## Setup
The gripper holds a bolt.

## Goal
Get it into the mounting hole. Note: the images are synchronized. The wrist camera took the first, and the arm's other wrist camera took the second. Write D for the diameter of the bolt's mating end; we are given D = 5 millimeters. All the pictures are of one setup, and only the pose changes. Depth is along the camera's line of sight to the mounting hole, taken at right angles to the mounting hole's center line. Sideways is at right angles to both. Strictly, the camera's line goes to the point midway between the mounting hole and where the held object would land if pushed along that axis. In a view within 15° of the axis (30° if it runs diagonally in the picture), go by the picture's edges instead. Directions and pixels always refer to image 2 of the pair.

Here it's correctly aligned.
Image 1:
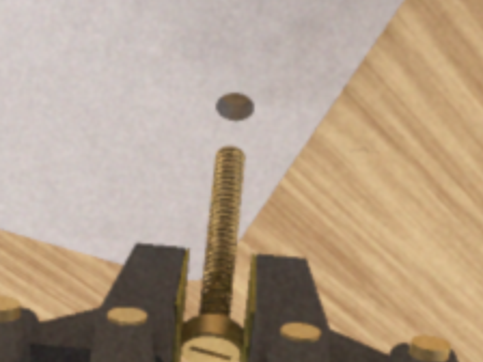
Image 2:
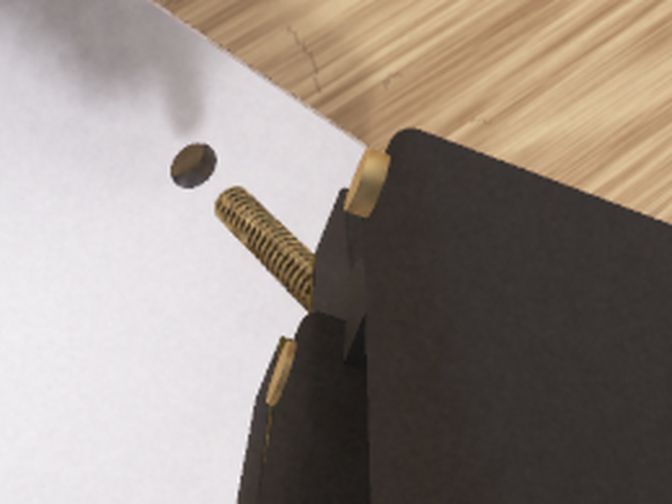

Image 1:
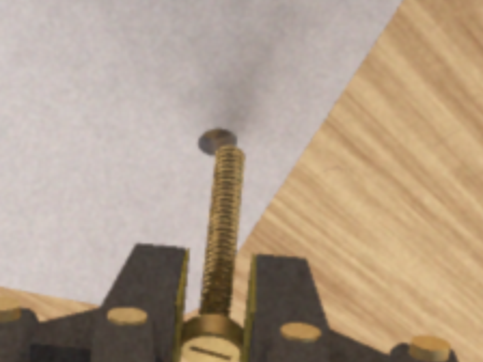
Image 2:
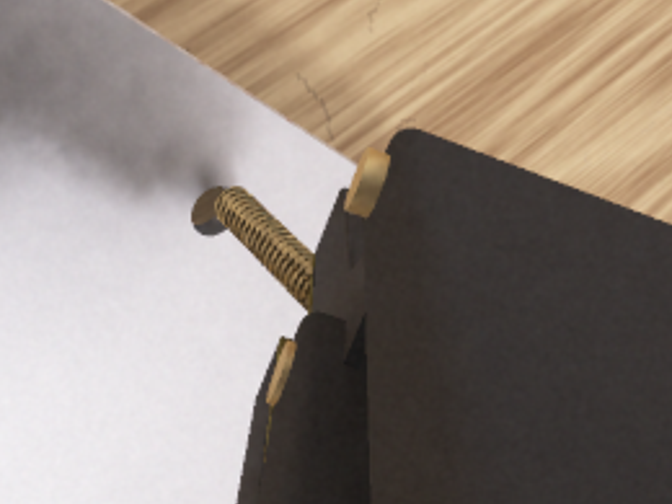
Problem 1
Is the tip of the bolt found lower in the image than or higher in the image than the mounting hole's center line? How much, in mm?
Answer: higher, 2.0 mm

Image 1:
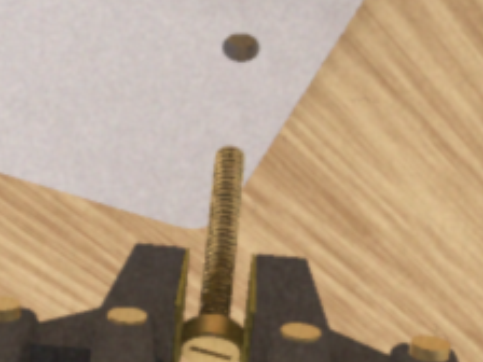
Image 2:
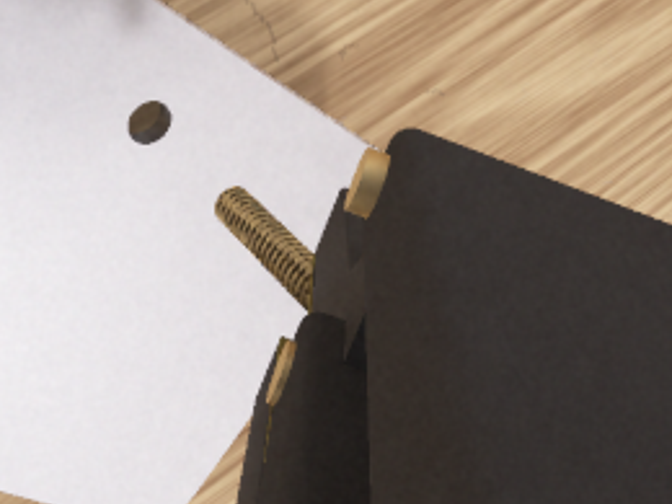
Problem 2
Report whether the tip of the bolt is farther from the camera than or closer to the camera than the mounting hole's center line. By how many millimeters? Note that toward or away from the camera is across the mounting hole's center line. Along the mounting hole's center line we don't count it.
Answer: farther, 0.1 mm

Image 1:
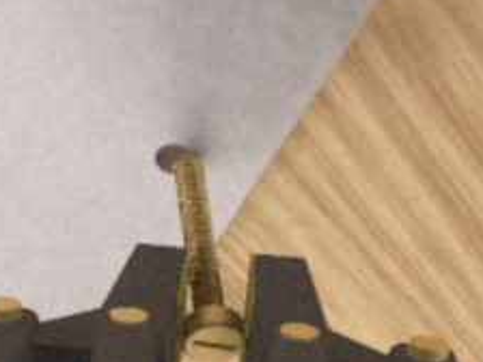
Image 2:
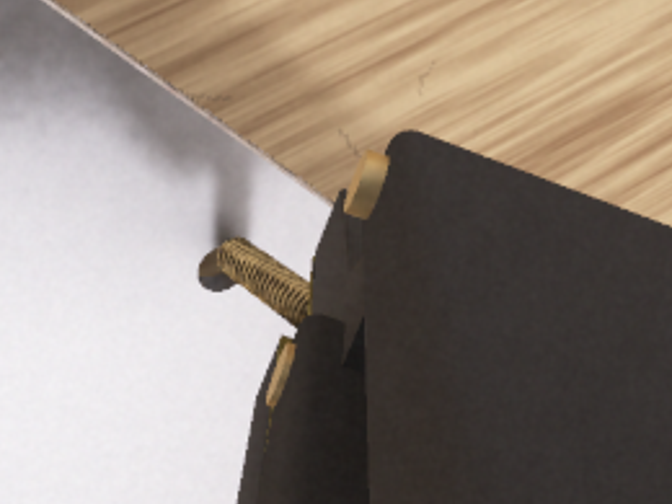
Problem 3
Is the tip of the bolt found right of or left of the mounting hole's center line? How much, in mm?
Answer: right, 2.2 mm
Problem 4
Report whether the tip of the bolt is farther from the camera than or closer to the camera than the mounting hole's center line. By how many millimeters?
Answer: closer, 1.1 mm
